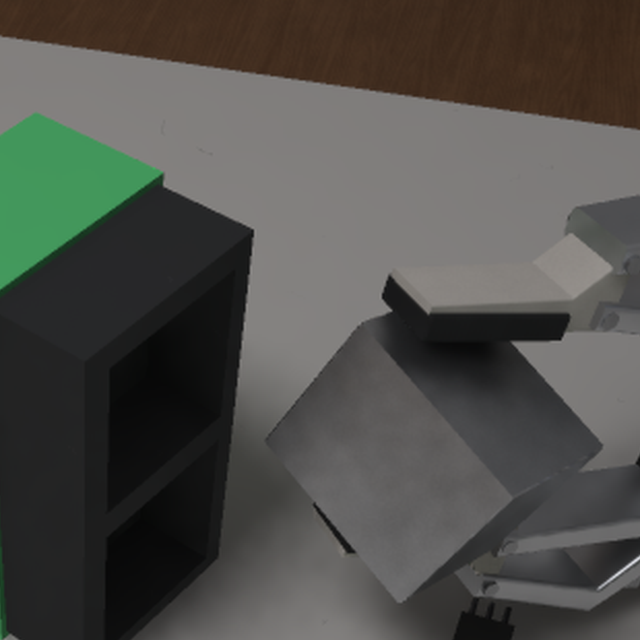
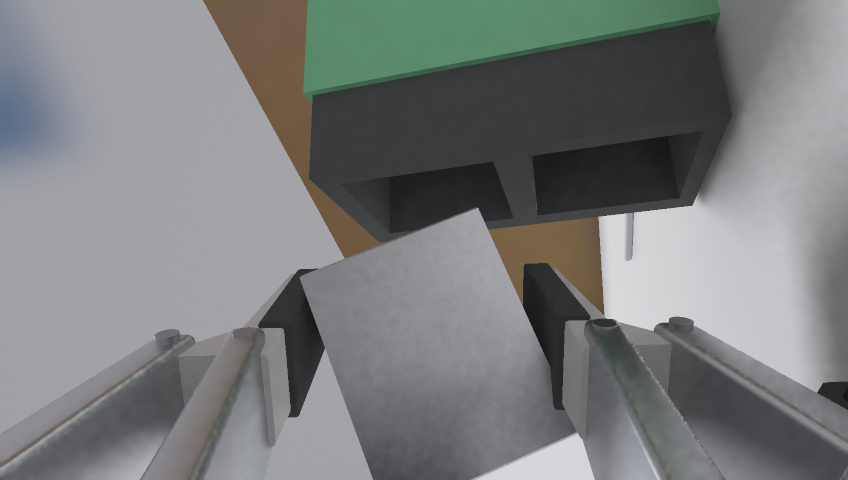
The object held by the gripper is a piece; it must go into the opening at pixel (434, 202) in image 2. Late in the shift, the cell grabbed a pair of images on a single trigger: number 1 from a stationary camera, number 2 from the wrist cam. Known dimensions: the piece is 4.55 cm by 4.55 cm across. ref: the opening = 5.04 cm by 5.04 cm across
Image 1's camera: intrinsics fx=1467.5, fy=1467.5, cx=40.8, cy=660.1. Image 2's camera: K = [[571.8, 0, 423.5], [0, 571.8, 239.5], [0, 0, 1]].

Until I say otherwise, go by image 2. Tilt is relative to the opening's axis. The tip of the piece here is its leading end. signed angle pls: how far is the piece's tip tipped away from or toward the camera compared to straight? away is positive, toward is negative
-5°
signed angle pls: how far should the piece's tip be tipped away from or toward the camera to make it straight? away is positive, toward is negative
+5°
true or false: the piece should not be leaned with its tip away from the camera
false
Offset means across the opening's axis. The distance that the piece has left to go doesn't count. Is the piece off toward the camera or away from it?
toward
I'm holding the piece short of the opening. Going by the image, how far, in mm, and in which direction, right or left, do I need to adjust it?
13.2 mm, right
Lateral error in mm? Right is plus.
-13.2 mm
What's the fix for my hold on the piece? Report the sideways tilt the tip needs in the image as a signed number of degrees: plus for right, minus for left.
21°
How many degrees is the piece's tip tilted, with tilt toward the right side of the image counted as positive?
-21°
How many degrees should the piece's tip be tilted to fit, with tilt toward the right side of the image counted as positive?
21°
